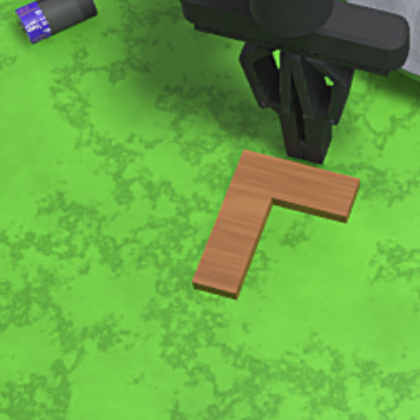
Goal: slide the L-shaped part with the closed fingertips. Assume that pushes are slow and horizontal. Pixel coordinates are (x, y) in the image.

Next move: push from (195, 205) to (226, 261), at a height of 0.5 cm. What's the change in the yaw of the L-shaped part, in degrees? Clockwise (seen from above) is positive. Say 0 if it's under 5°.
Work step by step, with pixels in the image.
In the image, it goes mostly down.
The center of mass is at (266, 212).
The push's line passes left of the center of mass.
Pushing down, left of the center of mass, turns it counterclockwise.
Answer: -25
